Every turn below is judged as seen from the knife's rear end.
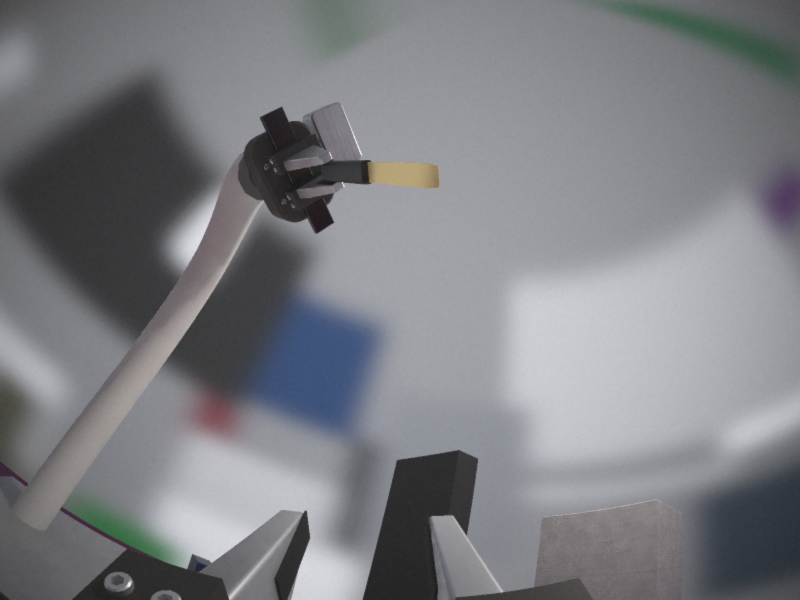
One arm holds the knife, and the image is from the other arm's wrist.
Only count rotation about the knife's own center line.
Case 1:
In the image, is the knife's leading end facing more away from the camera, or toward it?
Toward

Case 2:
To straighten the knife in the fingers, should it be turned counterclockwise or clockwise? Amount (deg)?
18 degrees clockwise
